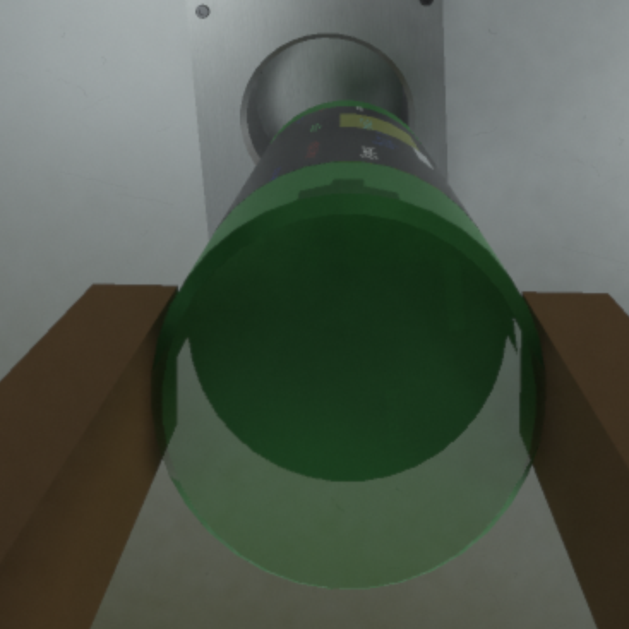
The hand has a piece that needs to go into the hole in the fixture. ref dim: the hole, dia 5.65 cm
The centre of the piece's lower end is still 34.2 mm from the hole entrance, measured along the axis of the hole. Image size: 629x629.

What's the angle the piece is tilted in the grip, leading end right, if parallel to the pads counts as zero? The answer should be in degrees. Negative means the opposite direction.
-1
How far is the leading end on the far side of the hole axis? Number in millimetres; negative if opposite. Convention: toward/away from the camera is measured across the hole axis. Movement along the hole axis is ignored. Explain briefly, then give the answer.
Leading end at [345, 185], hole at [327, 119]
Gap along the axis ≈ 34.2 mm
Pushed straight in, it lands at [345, 144]
Its miss has a component of 24.2 px away from the camera
Scale that way ≈ 2.78 px/mm
Offset = 24.2 / 2.78 = 8.7 mm
=> +8.7
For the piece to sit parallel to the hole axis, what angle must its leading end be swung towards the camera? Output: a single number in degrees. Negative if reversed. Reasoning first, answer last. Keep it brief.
If it were straight, the piece would be seen about 24° from end-on
It's seen about 15° from end-on
Its rear end leans 24 - 15 = 9° towards the camera, so its leading end points away from the camera
=> +9
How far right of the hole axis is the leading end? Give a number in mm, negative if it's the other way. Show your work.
Leading end at [345, 185], hole at [327, 119]
Gap along the axis ≈ 34.2 mm
Pushed straight in, it lands at [345, 144]
Its miss has a component of 18.6 px right
Scale that way ≈ 2.89 px/mm
Offset = 18.6 / 2.89 = 6.4 mm
=> +6.4
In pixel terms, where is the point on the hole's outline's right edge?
[409, 122]
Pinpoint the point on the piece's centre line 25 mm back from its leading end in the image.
[345, 212]
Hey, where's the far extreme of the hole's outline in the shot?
[324, 196]
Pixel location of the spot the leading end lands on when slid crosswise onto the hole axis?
[324, 156]
